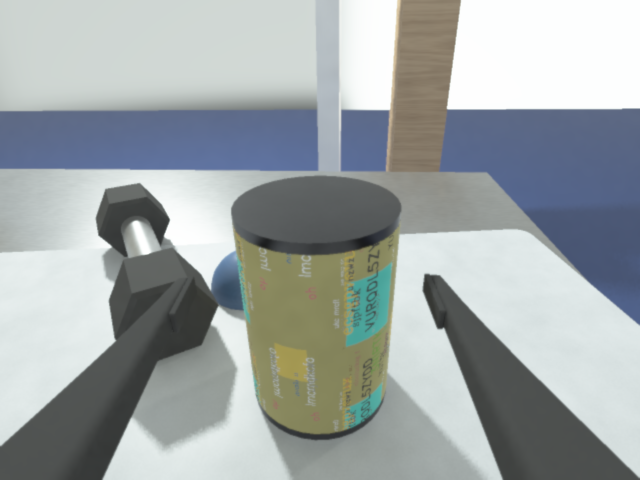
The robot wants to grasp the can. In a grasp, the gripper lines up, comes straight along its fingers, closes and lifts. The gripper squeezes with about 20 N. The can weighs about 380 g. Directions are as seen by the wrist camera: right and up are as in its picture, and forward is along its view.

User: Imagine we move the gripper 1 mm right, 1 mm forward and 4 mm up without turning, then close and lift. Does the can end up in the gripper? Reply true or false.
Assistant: false

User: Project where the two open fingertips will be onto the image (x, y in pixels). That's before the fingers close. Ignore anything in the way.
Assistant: (199, 274) and (425, 271)

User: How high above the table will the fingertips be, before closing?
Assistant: 91 mm

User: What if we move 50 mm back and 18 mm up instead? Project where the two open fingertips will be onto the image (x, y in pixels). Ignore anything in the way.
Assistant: (139, 241) and (470, 236)

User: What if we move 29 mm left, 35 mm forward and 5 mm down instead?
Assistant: (159, 287) and (344, 285)

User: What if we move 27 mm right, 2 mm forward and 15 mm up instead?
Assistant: (264, 247) and (488, 244)

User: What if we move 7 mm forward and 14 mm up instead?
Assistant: (201, 248) and (418, 246)

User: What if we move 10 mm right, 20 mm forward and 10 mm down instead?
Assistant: (232, 301) and (433, 298)

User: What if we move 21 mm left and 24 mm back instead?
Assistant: (113, 292) and (380, 289)

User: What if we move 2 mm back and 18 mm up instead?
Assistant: (194, 239) and (424, 235)

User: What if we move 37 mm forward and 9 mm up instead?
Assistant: (219, 256) and (403, 254)
